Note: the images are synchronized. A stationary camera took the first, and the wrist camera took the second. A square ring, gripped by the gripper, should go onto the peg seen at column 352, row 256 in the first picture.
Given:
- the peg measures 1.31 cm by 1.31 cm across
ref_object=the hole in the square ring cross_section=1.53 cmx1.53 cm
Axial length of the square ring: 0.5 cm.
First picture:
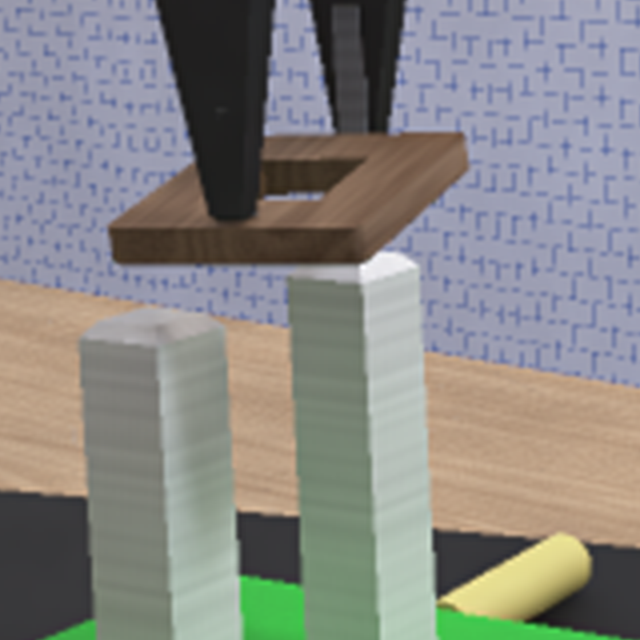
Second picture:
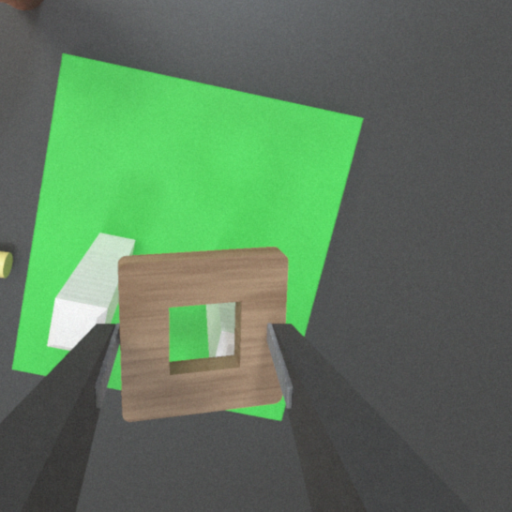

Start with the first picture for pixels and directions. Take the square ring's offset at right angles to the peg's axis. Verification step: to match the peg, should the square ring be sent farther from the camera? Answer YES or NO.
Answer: YES

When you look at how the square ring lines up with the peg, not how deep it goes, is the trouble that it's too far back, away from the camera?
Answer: No

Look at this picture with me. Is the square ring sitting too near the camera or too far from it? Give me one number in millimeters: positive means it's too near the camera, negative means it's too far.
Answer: +30.7 mm

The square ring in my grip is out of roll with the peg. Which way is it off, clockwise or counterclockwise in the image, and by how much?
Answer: Counterclockwise, by 12.0°.

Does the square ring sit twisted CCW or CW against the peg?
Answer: It sits twisted 12.0° CCW.

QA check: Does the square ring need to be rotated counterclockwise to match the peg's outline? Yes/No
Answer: No

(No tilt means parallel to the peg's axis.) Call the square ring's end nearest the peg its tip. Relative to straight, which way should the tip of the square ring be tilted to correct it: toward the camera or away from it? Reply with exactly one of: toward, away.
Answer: toward

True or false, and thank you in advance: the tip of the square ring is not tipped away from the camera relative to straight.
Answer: False

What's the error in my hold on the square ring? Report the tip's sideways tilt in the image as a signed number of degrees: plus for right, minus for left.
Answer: 6.1°

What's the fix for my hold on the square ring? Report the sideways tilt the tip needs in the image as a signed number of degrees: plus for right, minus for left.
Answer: -6.1°

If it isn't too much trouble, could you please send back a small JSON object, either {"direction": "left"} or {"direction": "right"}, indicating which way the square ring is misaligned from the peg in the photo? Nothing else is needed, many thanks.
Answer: {"direction": "left"}

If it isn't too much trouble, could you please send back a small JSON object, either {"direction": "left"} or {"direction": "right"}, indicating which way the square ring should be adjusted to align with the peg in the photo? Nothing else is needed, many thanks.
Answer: {"direction": "right"}

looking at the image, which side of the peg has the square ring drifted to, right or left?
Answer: left
